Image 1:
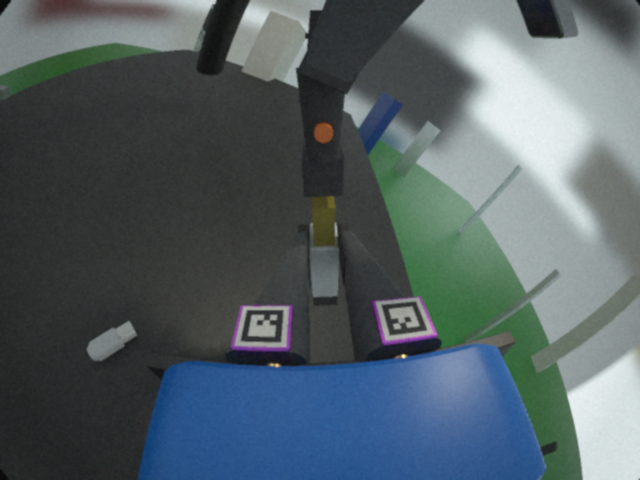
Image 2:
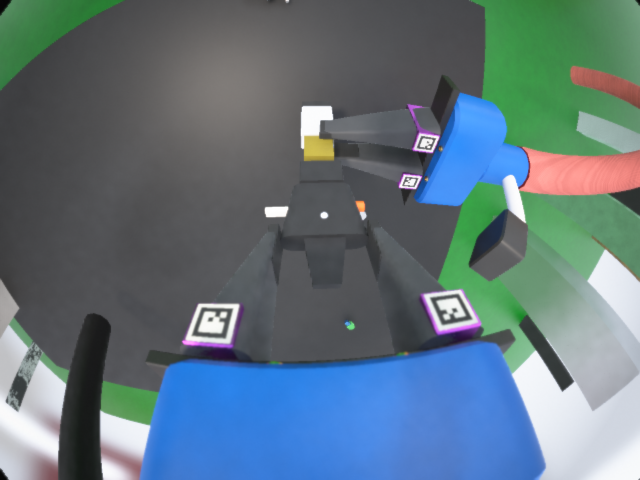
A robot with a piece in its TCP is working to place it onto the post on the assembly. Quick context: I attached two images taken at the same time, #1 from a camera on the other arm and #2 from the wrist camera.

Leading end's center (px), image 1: (322, 184)
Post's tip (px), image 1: (322, 197)
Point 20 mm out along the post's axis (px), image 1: (322, 162)
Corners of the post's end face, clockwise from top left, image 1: (312, 189), (332, 188), (335, 207), (311, 208)
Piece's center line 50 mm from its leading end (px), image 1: (320, 84)
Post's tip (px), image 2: (318, 161)
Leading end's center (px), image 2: (320, 169)
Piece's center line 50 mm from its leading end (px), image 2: (324, 231)
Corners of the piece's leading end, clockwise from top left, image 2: (299, 160), (341, 160), (339, 178), (300, 179)
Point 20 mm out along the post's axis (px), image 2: (320, 182)
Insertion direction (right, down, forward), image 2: [-0.05, -0.88, 0.47]
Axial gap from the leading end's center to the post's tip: 8.5 mm
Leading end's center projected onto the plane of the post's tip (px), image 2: (319, 161)
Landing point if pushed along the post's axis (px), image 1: (323, 198)
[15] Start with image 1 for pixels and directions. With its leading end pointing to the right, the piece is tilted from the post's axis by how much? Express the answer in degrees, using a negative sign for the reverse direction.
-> 0
